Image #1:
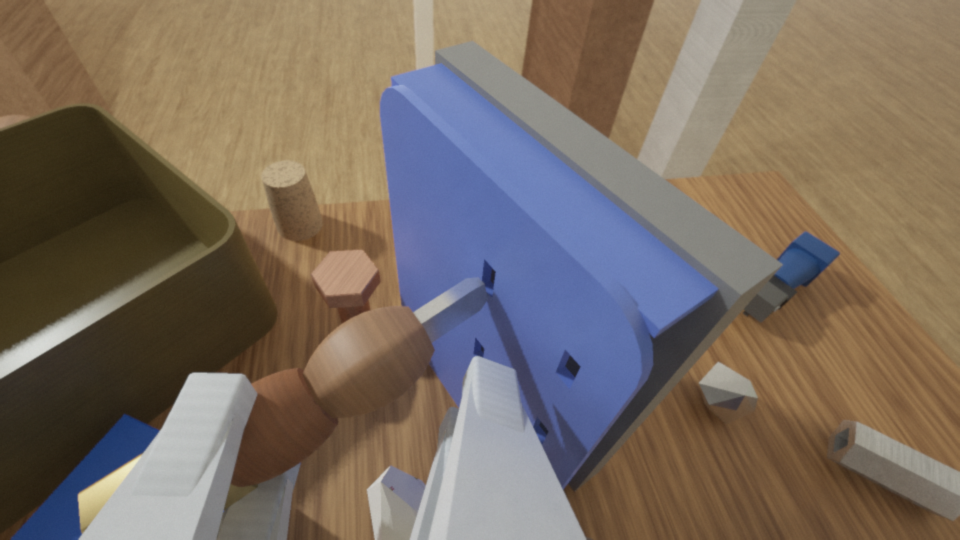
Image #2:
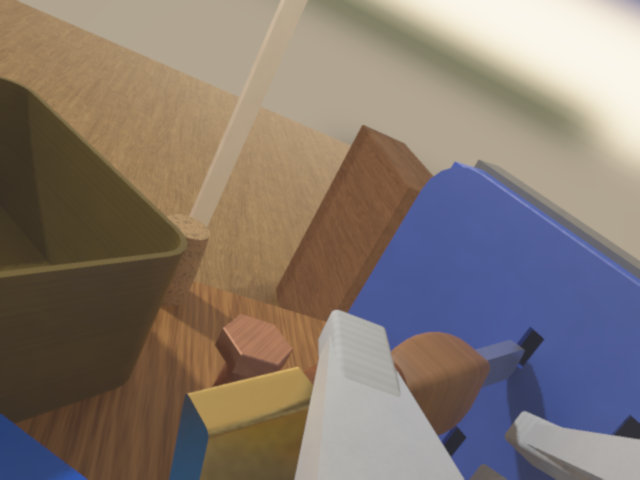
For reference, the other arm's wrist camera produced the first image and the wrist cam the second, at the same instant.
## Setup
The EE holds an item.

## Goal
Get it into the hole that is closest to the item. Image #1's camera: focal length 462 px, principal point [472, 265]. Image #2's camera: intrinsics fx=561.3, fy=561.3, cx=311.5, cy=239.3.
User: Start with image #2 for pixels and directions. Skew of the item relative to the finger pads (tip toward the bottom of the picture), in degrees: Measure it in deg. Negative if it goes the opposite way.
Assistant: -11
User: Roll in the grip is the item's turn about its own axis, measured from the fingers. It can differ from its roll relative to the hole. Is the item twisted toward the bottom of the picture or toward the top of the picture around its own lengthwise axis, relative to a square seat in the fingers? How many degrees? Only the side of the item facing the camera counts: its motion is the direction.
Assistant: 0°
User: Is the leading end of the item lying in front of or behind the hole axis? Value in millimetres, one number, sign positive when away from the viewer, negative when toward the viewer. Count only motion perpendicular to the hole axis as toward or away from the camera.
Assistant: 2.9
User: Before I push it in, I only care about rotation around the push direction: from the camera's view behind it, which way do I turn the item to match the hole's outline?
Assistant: Clockwise
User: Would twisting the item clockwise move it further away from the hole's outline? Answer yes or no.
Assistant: No
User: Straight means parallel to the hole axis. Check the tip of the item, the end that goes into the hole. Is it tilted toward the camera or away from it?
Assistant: Toward the camera
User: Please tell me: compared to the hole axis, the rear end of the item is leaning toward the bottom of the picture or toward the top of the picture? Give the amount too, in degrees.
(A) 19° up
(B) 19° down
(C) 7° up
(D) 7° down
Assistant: D
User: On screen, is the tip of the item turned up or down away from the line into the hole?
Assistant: up
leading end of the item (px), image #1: [483, 288]
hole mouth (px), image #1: [488, 278]
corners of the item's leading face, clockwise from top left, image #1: [478, 277], [484, 284], [488, 299], [482, 292]
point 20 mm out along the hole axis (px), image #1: [427, 309]
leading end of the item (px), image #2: [515, 357]
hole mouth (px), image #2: [525, 348]
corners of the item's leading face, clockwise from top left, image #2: [516, 343], [525, 350], [514, 370], [506, 363]
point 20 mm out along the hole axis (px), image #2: [489, 351]
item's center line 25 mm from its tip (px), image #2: [460, 374]
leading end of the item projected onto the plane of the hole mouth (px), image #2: [517, 357]
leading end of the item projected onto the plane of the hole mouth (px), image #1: [486, 286]
